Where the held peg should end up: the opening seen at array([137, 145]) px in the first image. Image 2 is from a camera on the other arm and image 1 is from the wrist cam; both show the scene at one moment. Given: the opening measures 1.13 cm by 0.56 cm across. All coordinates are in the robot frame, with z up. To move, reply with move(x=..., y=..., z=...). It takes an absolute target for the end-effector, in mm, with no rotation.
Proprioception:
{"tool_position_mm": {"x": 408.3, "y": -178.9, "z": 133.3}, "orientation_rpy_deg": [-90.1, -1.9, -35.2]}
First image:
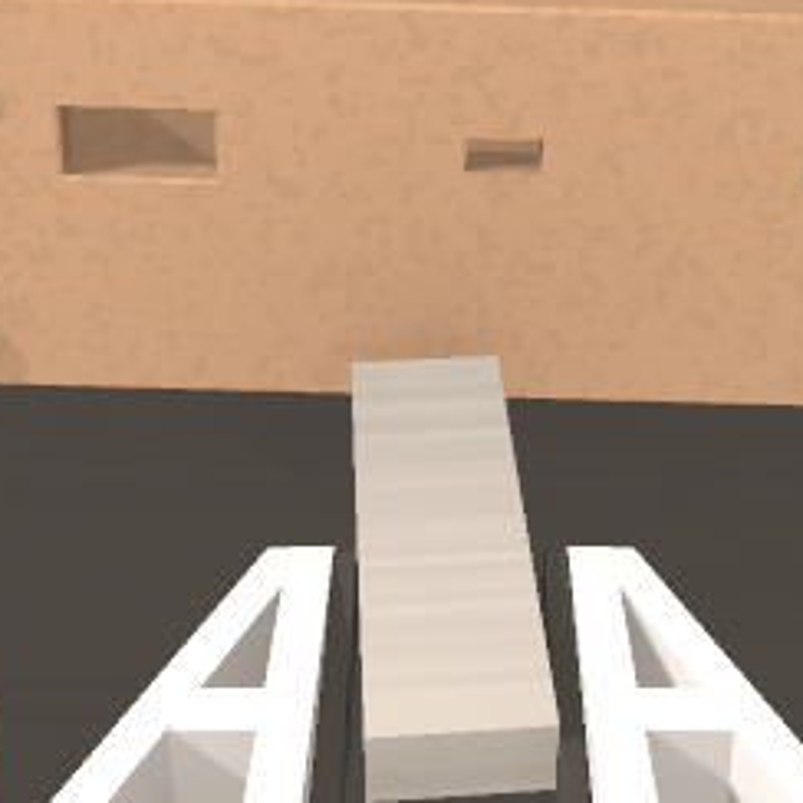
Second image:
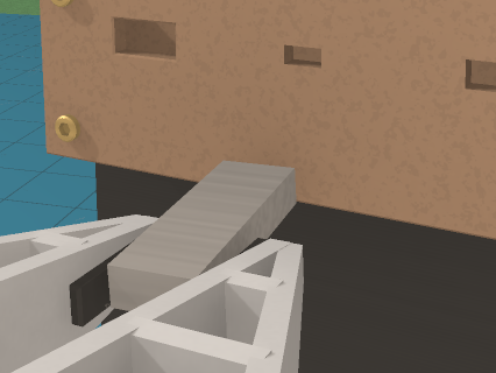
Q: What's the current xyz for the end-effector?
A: {"x": 408.3, "y": -178.9, "z": 133.3}
